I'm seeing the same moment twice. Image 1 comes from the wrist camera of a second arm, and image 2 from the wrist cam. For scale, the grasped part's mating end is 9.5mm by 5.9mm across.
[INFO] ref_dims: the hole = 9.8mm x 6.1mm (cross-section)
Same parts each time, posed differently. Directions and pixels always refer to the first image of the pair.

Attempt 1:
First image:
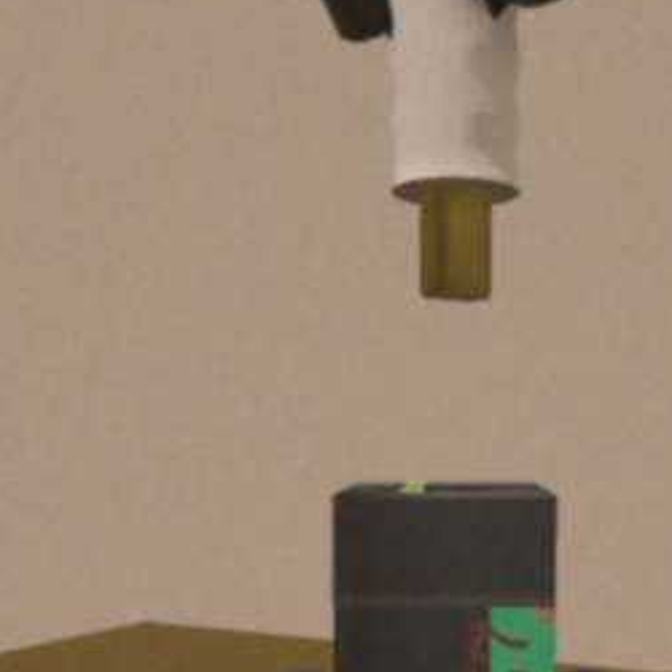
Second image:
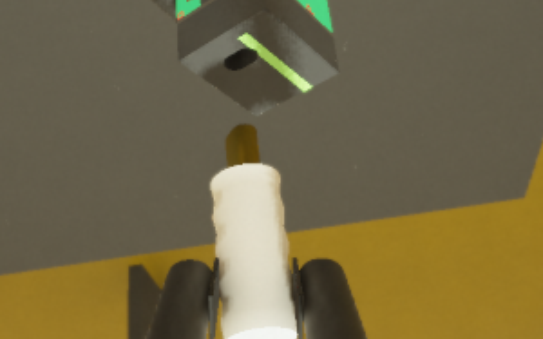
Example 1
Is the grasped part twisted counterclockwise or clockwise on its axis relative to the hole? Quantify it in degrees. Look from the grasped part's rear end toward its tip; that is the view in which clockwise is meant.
26 deg counterclockwise
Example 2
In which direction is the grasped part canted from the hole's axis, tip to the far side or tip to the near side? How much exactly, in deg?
2 deg to the near side
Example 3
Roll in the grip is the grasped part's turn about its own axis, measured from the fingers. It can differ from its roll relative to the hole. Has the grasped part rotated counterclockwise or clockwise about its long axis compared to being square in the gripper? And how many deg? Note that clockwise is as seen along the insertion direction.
26 deg clockwise

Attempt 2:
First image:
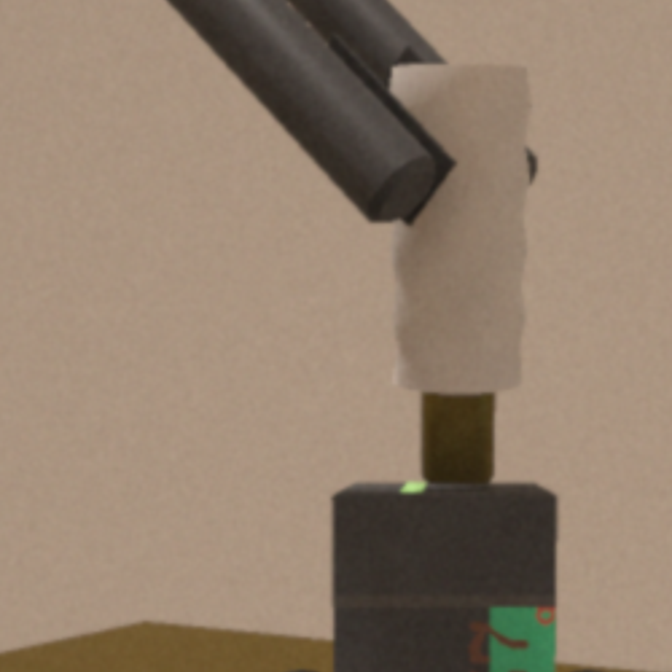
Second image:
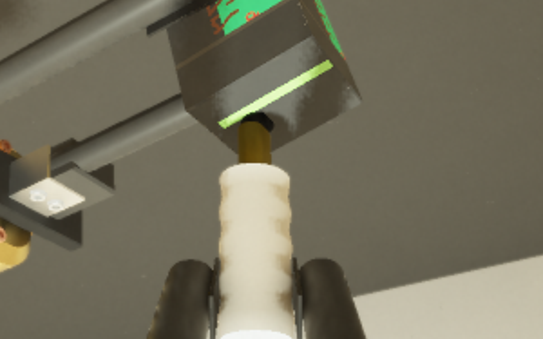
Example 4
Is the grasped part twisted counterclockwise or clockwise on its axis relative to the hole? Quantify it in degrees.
3 deg clockwise
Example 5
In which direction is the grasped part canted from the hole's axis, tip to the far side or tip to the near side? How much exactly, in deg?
15 deg to the far side
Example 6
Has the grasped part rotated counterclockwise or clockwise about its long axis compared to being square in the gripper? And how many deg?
26 deg counterclockwise

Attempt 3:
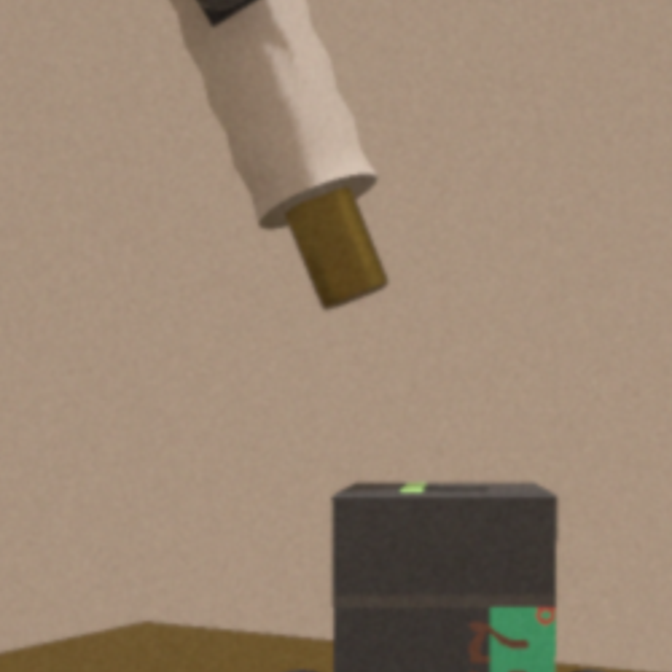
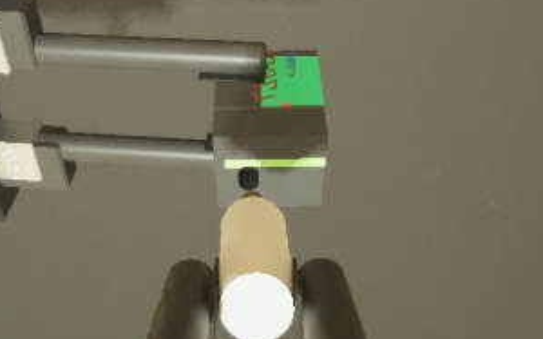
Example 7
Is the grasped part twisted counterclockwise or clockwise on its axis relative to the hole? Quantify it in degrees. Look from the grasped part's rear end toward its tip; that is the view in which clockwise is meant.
6 deg counterclockwise
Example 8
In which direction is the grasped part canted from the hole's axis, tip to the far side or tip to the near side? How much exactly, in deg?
2 deg to the near side
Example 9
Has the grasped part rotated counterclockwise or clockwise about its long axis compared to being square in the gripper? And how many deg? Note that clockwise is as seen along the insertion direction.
6 deg counterclockwise

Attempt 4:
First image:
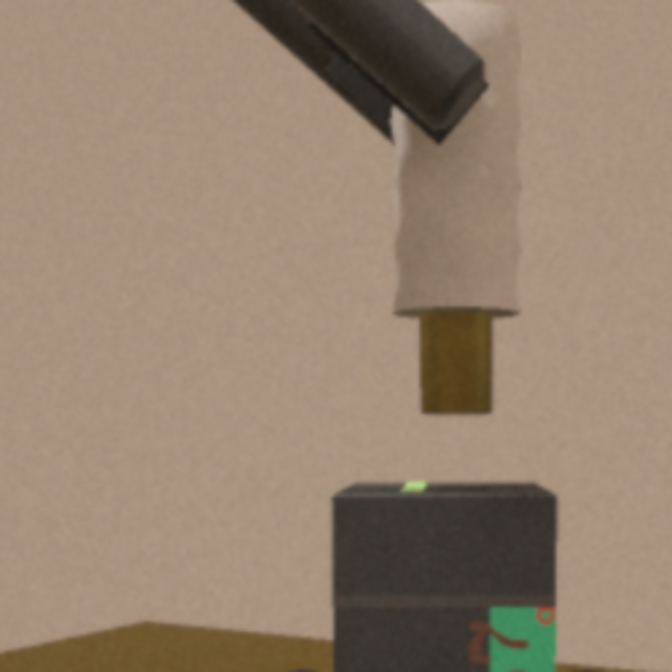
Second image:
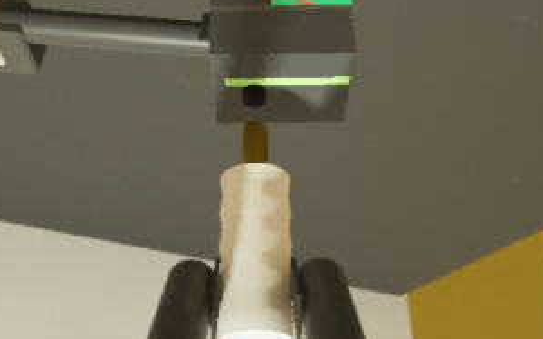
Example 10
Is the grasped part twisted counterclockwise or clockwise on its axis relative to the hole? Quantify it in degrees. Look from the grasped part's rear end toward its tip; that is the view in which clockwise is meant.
0 deg
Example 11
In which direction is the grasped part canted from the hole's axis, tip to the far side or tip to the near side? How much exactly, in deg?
0 deg
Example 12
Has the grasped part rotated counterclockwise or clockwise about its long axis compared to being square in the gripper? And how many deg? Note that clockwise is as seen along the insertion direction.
0 deg

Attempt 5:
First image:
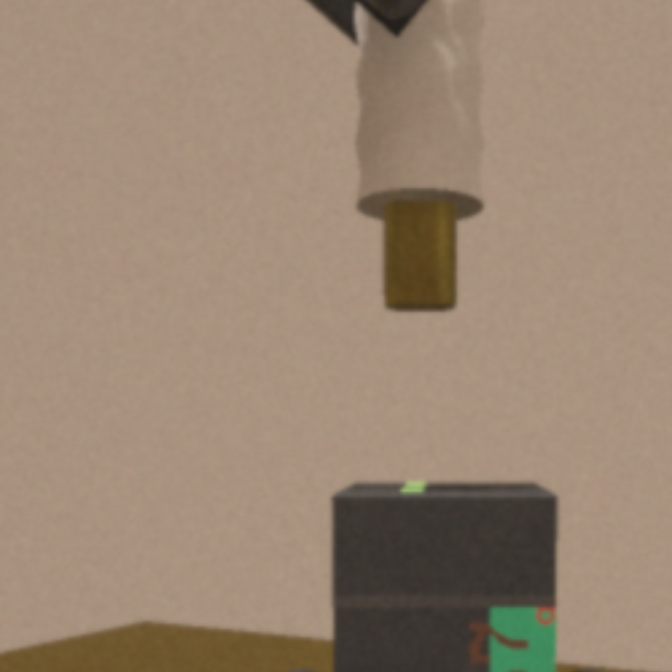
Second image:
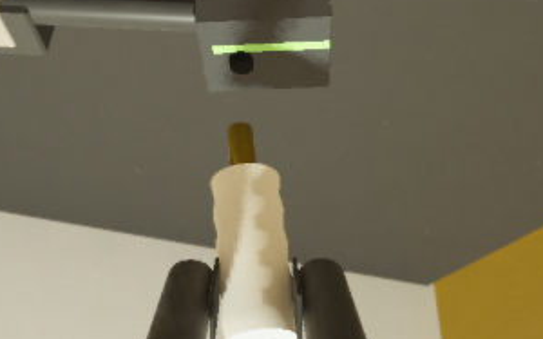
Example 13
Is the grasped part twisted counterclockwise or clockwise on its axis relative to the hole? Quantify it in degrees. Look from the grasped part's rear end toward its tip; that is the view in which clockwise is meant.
2 deg counterclockwise
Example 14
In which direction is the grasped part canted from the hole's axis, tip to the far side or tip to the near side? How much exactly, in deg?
5 deg to the near side
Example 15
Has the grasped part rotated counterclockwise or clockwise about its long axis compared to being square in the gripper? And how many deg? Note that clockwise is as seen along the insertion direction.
5 deg counterclockwise

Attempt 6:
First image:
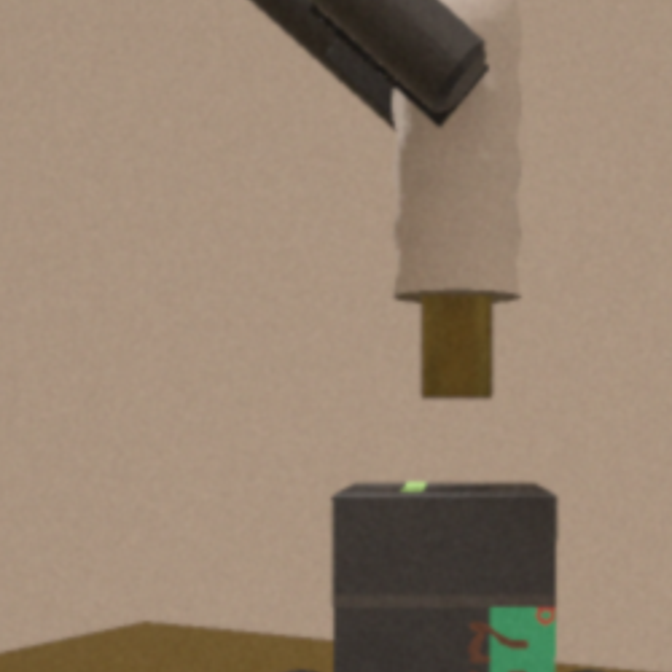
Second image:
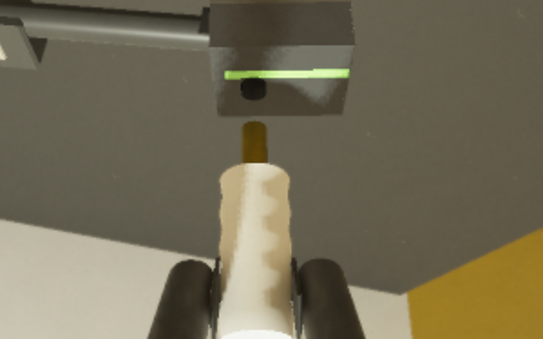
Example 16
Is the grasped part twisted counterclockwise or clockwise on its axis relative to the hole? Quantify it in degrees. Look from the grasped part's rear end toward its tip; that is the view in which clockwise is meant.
0 deg
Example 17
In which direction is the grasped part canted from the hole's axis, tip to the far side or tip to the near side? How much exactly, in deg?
0 deg
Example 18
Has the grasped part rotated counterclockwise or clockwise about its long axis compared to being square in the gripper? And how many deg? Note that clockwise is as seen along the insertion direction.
0 deg
